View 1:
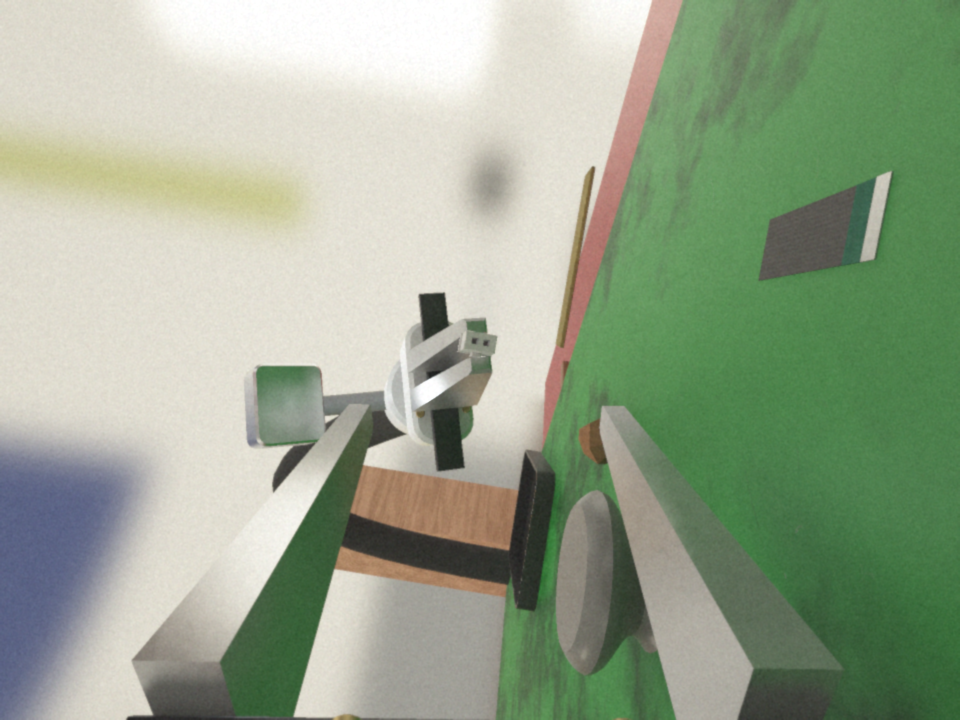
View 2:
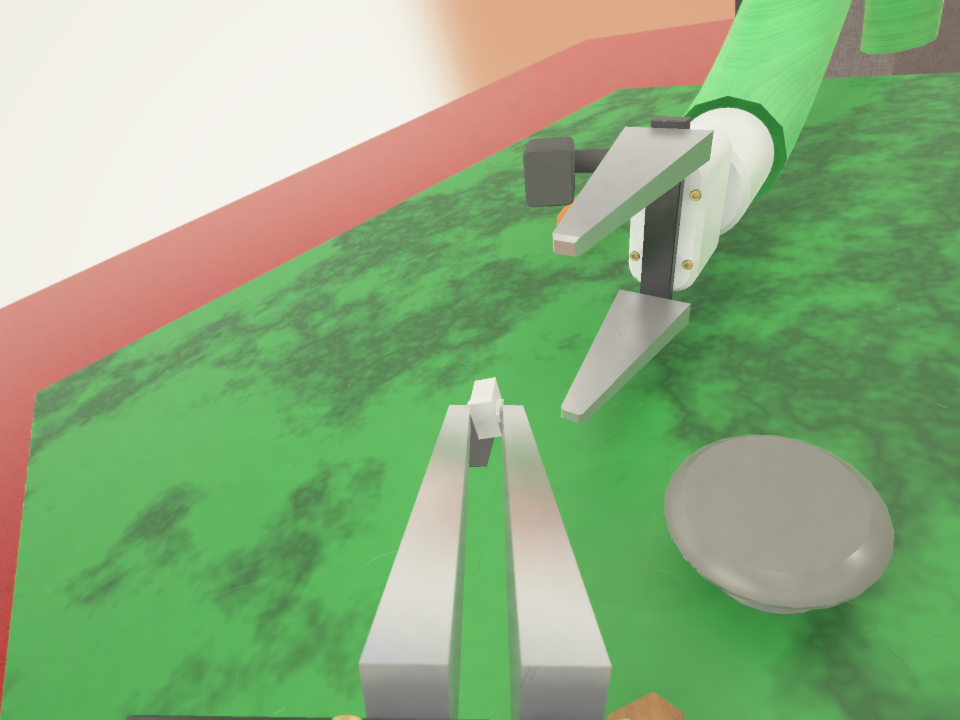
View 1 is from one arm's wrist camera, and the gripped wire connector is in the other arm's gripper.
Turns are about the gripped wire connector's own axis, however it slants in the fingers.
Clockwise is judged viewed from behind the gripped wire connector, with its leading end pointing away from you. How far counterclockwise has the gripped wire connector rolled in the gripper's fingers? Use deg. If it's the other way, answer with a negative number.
15
